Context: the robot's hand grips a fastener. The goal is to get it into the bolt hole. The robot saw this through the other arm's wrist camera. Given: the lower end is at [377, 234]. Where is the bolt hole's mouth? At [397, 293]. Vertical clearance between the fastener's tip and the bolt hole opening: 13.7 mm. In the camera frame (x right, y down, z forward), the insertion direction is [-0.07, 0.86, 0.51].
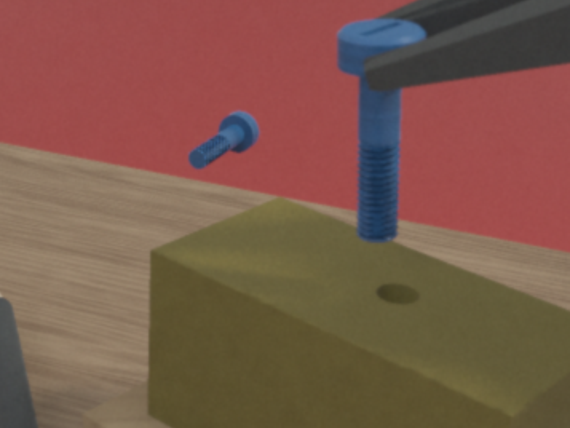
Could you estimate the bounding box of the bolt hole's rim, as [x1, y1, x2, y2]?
[375, 283, 419, 304]

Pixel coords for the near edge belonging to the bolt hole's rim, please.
[396, 303]

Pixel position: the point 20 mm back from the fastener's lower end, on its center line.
[379, 133]

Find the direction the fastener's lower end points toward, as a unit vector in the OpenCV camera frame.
[0.03, 0.86, 0.50]

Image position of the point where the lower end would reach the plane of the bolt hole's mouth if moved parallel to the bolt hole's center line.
[369, 298]

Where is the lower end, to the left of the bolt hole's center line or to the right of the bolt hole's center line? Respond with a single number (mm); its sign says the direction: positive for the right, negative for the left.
-5

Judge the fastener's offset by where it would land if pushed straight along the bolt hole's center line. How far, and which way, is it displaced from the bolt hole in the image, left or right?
5 mm left

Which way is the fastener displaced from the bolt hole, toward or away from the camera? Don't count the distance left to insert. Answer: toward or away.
toward

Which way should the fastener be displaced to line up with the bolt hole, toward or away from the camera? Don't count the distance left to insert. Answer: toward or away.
away

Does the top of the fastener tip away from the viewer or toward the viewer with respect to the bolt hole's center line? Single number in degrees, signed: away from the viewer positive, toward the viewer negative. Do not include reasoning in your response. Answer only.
0
